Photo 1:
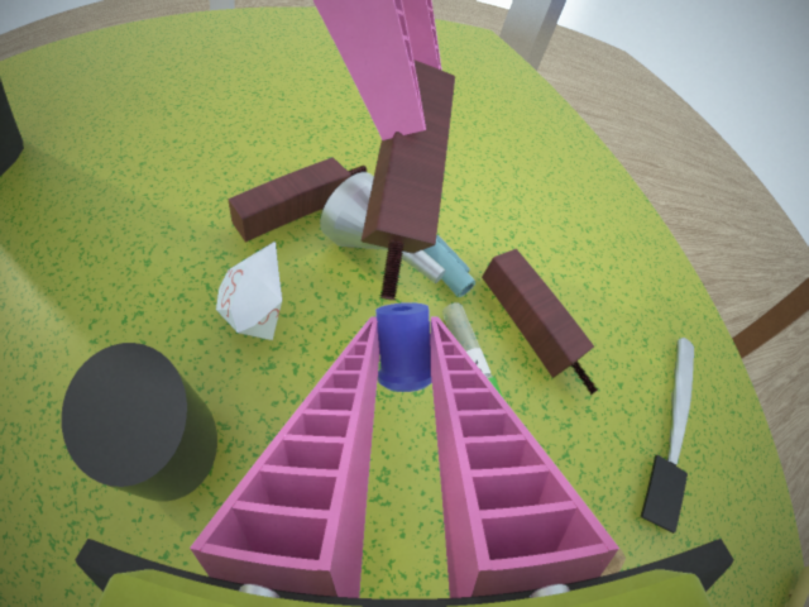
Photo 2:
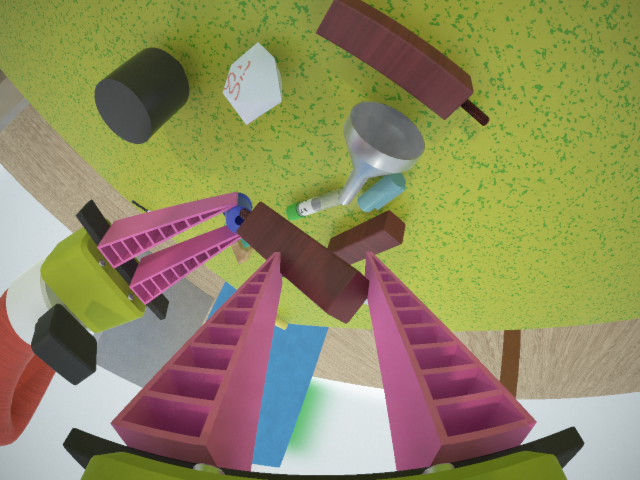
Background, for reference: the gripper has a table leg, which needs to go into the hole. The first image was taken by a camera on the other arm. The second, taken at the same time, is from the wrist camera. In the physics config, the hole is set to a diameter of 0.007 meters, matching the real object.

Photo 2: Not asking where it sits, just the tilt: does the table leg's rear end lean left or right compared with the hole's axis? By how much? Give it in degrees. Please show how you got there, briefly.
Tip at (243, 212)
50 mm back along its center line: (290, 250)
If it were straight, that would be at (254, 250)
The difference has a component of 35.1 px right
At about 2.12 px/mm, that's 35.1 / 2.12 = 16.6 mm
Its rear end leans asin(16.6 / 50) = 19° that way, so its tip points left
=> 19° right

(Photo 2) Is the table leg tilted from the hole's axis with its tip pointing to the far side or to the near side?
near side

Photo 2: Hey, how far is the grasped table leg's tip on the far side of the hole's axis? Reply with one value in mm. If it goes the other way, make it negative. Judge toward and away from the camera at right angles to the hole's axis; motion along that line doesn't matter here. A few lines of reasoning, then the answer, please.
Photo 2: tip at (243, 212), hole at (240, 220)
Photo 1: tip at (387, 299), hole at (402, 308)
Let g be the gap along the axis, d the offset away from photo 2's camera, and s the offset to the right in photo 2
s ≈ 3.1 mm
In photo 2 it looks -4.2 mm out along the axis: 0.38 g + 0.92 d - 0.02 s = -4.2
In photo 1 it looks 3.6 mm out along the axis: 0.98 g - 0.05 d + 0.22 s = 3.6
Solving: g = 2.7 mm, d = -5.6 mm
=> -5.6

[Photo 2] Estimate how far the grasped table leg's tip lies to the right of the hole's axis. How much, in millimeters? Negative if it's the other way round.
3.1
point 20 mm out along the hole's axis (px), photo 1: (398, 249)
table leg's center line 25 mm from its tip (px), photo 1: (398, 230)
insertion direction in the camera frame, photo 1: [0.07, 0.98, 0.21]
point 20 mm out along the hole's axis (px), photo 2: (243, 233)
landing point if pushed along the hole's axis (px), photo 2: (242, 210)
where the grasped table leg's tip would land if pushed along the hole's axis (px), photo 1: (388, 306)

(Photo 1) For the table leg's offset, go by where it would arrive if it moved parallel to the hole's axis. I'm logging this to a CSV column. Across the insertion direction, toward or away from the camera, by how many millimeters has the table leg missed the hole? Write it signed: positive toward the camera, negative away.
-4.3

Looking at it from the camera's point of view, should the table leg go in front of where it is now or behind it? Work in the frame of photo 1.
front
